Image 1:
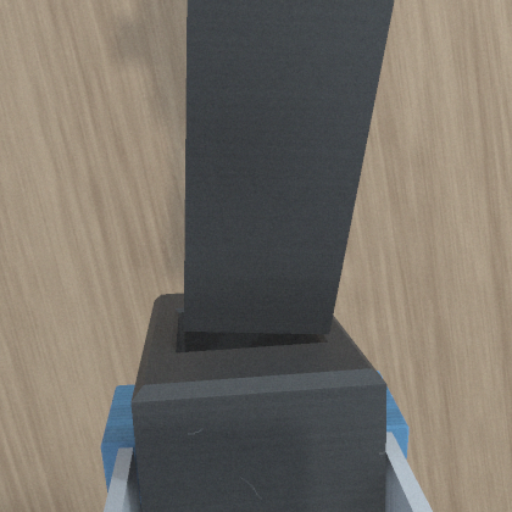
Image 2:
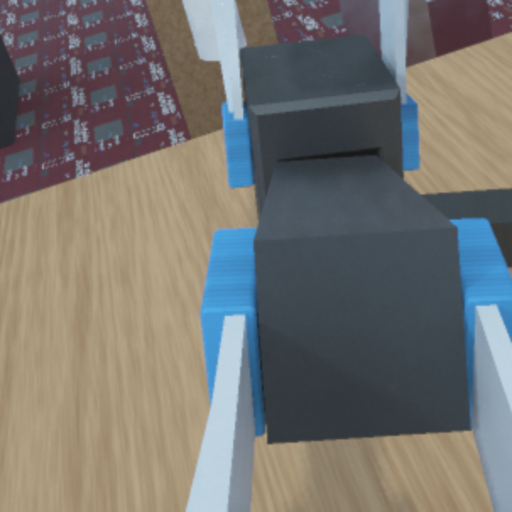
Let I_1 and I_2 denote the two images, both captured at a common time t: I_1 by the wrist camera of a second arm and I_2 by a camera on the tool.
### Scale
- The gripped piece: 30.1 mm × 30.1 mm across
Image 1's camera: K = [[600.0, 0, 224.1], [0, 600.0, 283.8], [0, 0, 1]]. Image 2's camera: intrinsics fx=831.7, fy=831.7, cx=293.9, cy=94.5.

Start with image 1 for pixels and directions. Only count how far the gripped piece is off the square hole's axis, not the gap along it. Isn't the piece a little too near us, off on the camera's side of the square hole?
Yes

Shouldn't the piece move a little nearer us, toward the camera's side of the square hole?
No

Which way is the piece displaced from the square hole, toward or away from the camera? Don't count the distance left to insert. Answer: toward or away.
toward

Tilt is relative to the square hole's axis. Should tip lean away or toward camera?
toward

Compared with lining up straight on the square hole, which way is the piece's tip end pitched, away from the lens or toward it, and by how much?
Away from the lens, 21°

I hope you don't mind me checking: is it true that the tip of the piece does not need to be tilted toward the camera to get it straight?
No

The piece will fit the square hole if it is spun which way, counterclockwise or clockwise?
counterclockwise

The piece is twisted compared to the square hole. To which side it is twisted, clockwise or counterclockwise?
Clockwise

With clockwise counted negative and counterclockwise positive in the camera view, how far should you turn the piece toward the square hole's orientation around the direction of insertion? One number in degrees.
+2°

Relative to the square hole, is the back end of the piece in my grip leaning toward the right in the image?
Yes

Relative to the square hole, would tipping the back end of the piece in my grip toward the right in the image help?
No

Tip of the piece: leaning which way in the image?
Left

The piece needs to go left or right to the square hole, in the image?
Left
